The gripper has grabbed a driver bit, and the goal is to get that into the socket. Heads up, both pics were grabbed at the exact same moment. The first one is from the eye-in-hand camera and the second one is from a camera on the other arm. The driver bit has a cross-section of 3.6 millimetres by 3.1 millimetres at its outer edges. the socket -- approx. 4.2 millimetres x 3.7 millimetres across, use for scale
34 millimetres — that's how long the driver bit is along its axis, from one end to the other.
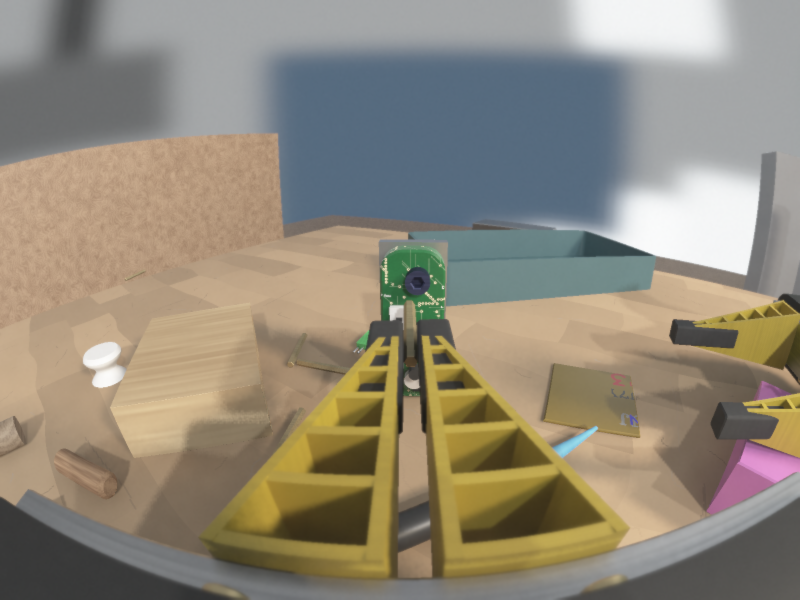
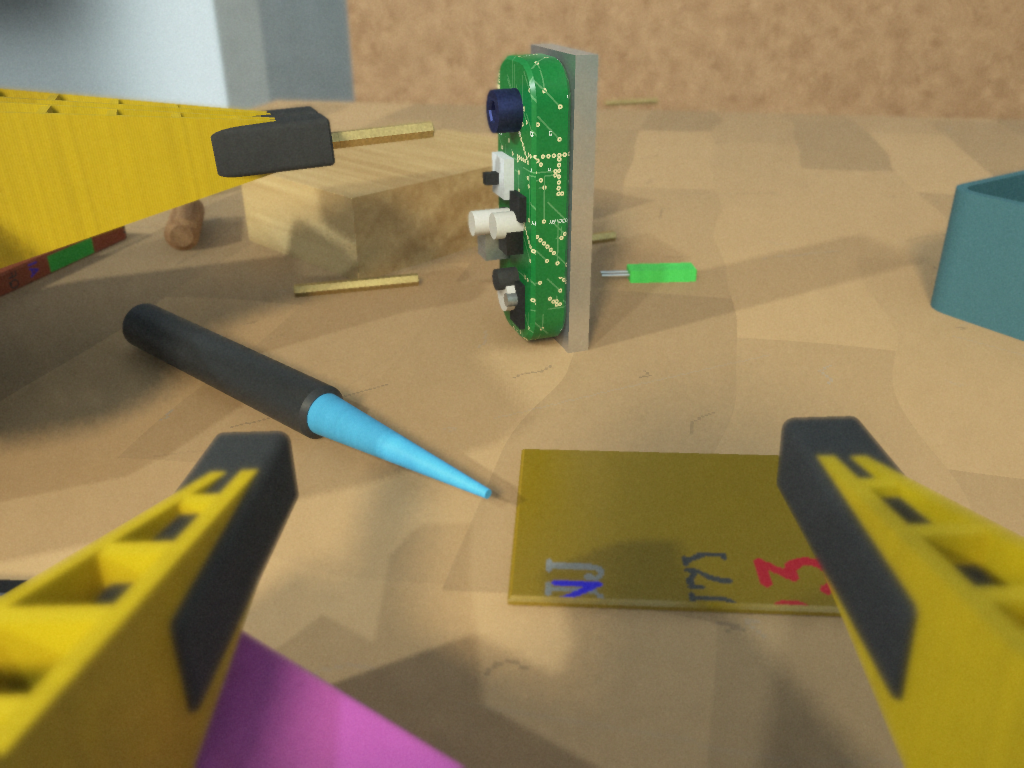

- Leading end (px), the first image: (409, 304)
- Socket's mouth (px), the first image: (417, 283)
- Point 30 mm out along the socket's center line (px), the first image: (416, 317)
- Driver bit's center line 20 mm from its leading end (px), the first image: (410, 334)
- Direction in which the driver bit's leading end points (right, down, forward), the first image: [0.01, -0.39, 0.92]
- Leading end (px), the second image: (432, 129)
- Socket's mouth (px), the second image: (492, 111)
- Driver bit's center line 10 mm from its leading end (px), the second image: (385, 134)
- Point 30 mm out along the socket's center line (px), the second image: (348, 120)
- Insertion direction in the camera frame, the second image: [0.95, -0.15, 0.29]
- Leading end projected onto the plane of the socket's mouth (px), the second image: (489, 125)
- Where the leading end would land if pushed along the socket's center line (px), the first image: (410, 291)
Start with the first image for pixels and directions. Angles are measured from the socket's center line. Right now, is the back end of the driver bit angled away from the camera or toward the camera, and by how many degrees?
Away from the camera, 2 degrees
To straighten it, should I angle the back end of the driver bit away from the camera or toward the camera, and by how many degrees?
Toward the camera, 2 degrees
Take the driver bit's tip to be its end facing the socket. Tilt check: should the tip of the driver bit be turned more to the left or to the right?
right
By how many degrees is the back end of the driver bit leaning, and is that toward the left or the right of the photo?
3°, toward the right.
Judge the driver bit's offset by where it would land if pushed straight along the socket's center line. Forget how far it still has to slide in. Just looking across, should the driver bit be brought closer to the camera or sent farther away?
closer
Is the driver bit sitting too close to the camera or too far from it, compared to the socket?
Too far
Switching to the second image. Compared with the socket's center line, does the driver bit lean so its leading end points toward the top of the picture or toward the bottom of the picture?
Up
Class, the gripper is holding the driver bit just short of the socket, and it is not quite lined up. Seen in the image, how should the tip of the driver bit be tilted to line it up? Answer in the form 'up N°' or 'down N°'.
down 3°
